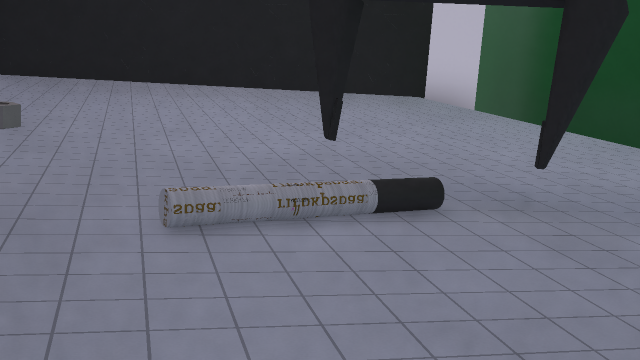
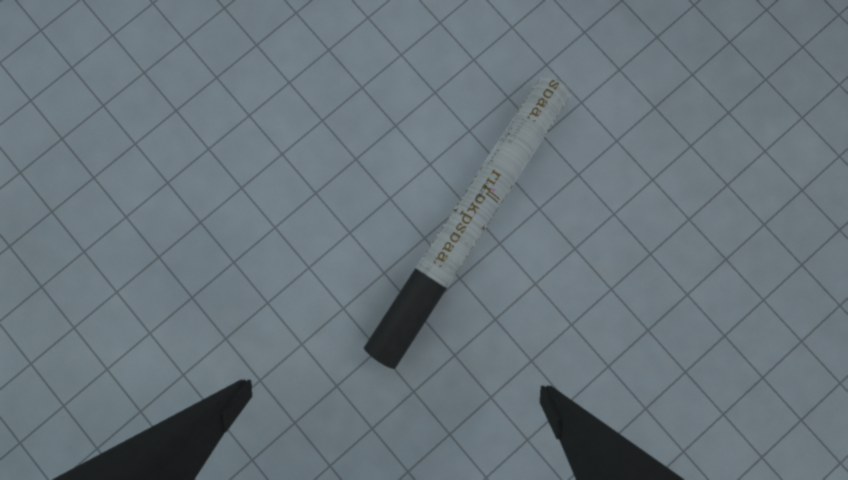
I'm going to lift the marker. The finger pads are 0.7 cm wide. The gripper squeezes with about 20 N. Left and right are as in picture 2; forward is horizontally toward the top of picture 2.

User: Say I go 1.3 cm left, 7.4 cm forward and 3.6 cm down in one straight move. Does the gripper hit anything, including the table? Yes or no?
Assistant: Yes
